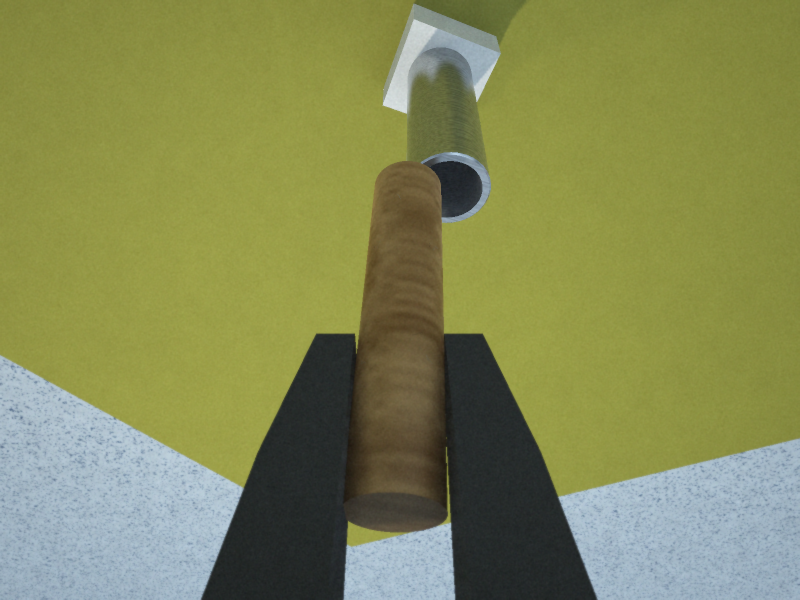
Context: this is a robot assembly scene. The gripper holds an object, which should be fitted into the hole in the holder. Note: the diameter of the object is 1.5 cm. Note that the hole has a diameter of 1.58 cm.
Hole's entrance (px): [448, 190]
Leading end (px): [407, 189]
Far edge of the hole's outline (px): [448, 217]
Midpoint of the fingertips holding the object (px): [399, 344]
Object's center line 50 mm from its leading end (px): [399, 376]
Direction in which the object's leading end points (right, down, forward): [0.04, -0.75, 0.66]
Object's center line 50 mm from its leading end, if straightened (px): [406, 367]
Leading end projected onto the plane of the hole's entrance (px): [407, 178]

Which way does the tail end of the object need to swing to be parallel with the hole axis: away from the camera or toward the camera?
Toward

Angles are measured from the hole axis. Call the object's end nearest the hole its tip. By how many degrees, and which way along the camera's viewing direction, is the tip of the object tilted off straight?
3° toward the camera

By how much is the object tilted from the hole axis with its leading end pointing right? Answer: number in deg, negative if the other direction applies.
1

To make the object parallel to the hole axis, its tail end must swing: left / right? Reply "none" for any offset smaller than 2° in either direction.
none

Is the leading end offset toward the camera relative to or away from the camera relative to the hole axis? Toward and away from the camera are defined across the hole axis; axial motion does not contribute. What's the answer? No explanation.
Toward

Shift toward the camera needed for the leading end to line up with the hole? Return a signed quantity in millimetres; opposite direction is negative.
-3.7

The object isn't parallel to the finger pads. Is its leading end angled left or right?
Right
